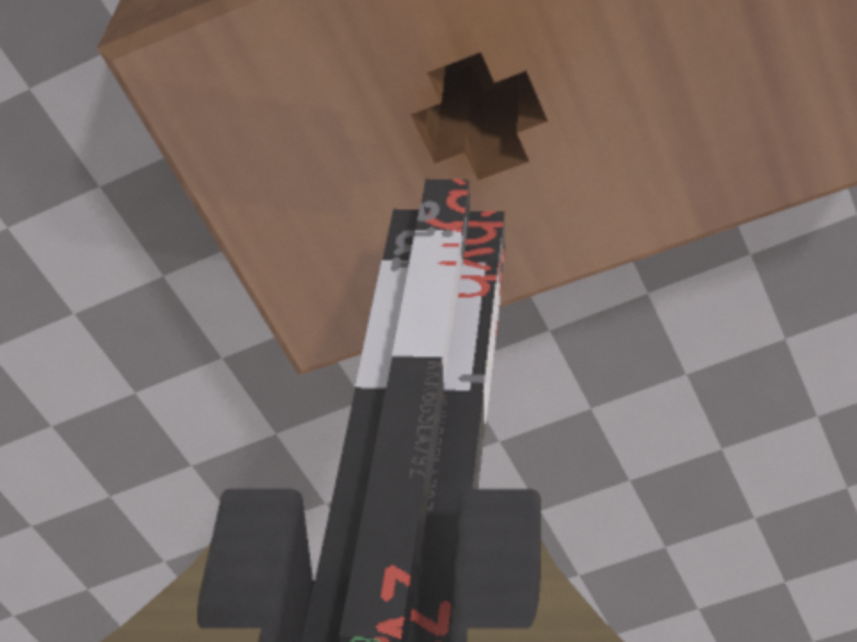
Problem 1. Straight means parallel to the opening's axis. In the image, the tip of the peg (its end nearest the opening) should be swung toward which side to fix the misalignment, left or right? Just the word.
left

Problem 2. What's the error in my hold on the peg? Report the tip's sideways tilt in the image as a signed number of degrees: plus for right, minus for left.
2°

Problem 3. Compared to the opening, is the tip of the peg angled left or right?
Right.

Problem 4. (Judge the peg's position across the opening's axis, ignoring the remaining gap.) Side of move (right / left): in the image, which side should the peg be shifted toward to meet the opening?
Right

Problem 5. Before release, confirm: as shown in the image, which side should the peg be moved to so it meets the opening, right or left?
Right

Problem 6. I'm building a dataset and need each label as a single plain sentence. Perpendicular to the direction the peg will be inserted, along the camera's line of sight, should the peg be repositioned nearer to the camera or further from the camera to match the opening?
It should be repositioned nearer to the camera.

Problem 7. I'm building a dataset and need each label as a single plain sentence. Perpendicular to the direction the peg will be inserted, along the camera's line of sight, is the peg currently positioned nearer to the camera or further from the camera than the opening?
It is positioned further from the camera.

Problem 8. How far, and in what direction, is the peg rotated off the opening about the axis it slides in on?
22 degrees clockwise

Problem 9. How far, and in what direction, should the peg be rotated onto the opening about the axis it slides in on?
22 degrees counterclockwise
